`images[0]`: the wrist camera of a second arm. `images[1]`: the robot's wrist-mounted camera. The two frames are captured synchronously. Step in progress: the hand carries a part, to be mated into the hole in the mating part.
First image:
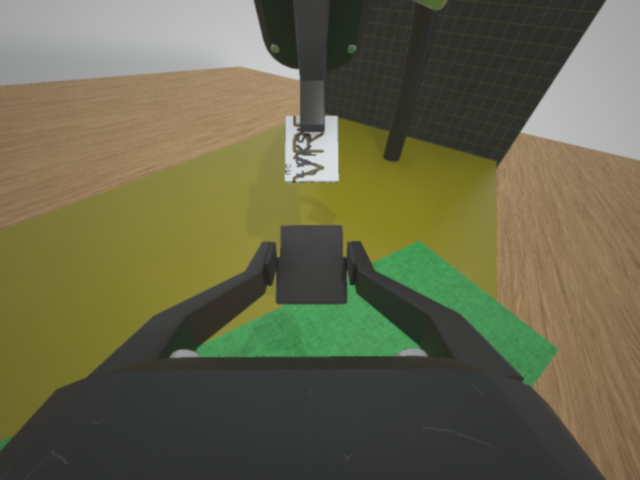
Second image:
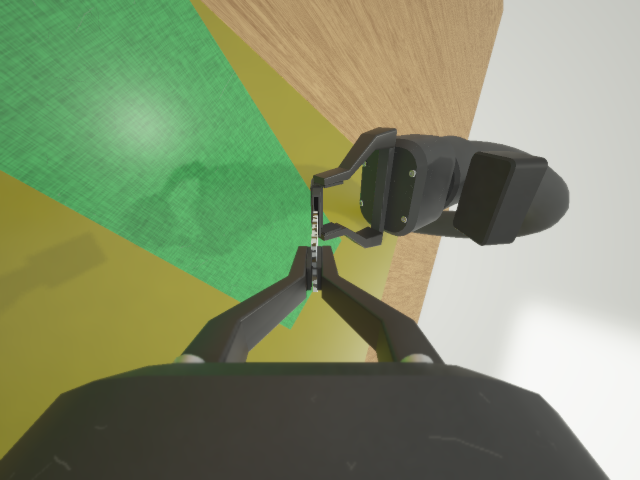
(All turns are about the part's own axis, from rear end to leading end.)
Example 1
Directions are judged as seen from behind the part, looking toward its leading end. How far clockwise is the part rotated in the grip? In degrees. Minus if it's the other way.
0
